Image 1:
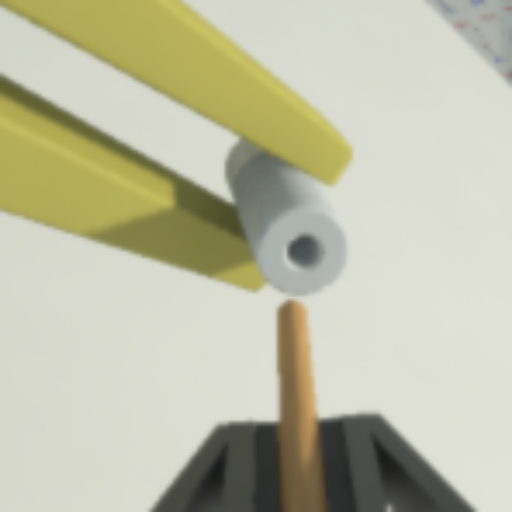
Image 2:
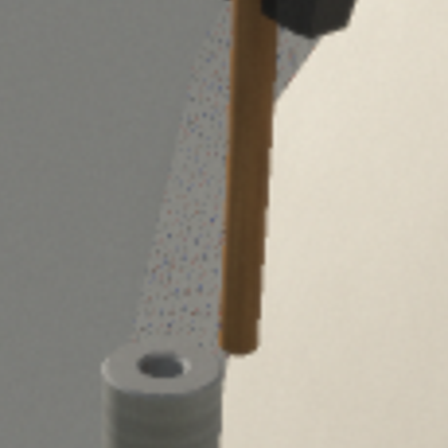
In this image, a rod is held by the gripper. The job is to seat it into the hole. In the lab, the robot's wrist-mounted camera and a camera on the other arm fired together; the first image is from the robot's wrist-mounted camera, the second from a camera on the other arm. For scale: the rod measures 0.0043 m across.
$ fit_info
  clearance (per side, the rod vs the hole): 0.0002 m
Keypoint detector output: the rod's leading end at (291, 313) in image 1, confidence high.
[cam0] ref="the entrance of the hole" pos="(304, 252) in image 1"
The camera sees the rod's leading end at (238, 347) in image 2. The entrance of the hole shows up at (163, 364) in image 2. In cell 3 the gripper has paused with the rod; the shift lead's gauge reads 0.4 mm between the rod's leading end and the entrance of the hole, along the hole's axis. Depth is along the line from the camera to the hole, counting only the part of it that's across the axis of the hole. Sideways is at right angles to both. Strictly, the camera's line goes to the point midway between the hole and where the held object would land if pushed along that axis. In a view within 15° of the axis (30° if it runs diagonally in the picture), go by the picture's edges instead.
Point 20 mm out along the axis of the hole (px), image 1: (333, 313)
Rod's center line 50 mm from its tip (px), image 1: (302, 477)
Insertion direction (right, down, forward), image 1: [-0.16, -0.33, 0.93]
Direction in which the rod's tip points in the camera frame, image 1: [-0.01, -0.25, 0.97]
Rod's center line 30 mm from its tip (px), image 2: (252, 93)
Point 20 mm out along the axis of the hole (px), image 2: (164, 185)
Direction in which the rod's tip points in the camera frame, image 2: [0.00, 0.86, 0.51]
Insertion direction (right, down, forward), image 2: [0.00, 0.94, 0.35]
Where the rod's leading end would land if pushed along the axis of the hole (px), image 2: (238, 350)
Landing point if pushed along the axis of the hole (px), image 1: (291, 312)
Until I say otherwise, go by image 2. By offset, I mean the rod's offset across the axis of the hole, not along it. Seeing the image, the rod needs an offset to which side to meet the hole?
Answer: The left
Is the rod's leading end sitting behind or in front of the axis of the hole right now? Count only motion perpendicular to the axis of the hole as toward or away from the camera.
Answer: Behind
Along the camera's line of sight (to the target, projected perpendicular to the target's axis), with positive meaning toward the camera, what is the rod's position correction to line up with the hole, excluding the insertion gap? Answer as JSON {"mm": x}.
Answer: {"mm": 4}
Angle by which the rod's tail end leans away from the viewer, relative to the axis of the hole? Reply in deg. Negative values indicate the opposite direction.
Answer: -10
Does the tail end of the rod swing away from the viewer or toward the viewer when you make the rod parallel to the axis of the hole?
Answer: Away
